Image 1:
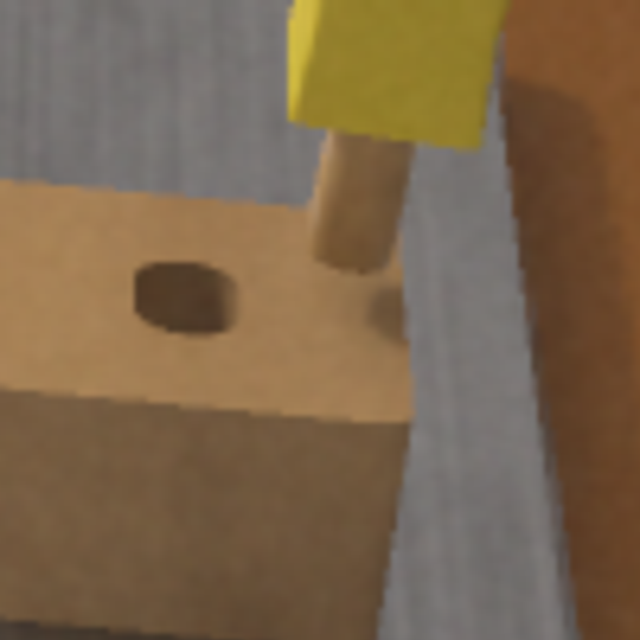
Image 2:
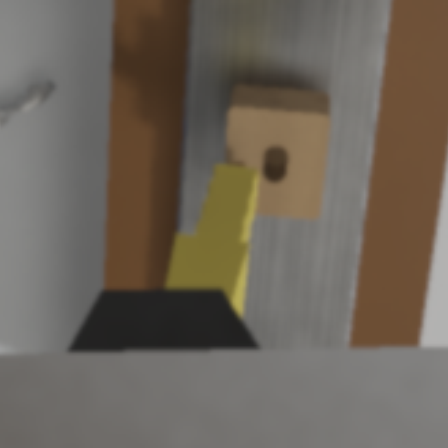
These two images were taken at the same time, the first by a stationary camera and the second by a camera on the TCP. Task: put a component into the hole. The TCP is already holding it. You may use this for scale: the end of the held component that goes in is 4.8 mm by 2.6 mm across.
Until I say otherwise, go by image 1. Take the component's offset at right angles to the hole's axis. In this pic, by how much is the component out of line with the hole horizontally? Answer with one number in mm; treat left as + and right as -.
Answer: -4.6 mm
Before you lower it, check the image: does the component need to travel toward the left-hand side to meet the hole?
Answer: Yes
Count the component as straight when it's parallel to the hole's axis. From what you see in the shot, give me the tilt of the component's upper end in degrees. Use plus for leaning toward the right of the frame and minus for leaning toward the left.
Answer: 3°
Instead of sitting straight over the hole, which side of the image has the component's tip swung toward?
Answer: Left
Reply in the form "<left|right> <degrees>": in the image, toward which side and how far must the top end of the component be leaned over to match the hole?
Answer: left 3
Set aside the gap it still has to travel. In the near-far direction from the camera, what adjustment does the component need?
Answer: Move it nearer the camera.
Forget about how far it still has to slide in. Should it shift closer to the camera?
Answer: Yes
